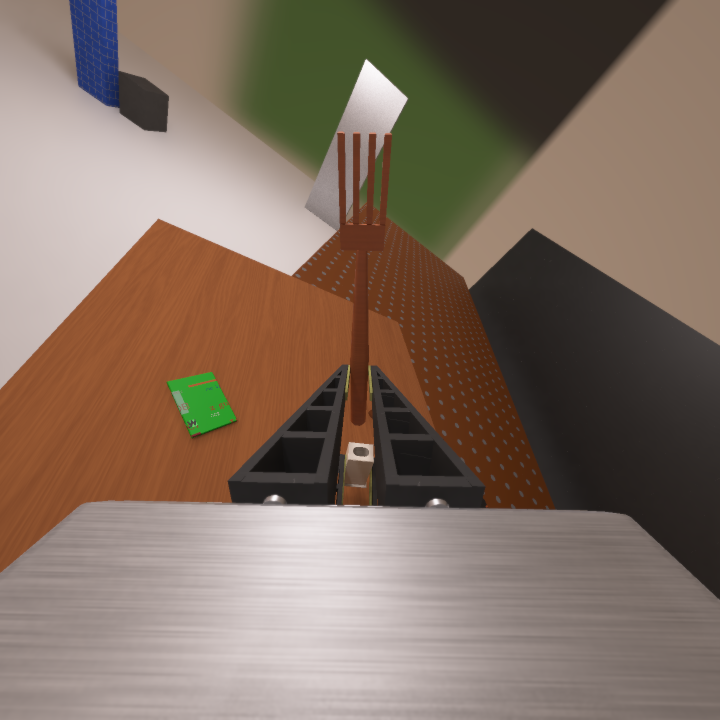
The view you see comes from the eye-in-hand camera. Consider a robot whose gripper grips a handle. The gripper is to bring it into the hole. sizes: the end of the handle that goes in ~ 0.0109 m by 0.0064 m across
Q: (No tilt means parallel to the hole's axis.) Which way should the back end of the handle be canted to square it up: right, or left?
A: It should be canted right.
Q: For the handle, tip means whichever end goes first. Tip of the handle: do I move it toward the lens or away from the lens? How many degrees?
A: Toward the lens, 2°
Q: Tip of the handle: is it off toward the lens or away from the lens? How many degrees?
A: Away from the lens, 2°
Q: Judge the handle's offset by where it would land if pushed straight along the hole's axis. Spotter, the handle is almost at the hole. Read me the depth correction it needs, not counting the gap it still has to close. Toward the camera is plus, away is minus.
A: +9 mm
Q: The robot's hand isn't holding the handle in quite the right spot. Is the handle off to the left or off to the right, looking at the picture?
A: It's off to the left.
